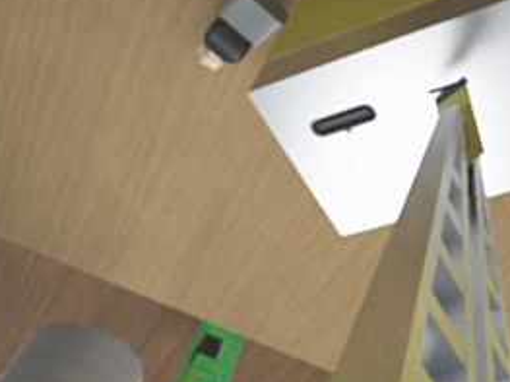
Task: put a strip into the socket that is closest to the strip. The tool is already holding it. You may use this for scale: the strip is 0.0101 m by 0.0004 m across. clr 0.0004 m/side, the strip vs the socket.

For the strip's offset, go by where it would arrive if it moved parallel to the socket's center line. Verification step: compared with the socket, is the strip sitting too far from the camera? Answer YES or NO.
NO
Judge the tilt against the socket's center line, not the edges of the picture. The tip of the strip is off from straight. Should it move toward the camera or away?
away
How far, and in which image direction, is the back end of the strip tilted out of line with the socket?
9° to the right
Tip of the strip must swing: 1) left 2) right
2
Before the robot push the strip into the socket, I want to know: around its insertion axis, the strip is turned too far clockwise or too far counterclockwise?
Too far counterclockwise
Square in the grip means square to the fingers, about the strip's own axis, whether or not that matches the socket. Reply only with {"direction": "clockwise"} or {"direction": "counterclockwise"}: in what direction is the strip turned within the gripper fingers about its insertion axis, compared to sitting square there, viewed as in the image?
{"direction": "counterclockwise"}
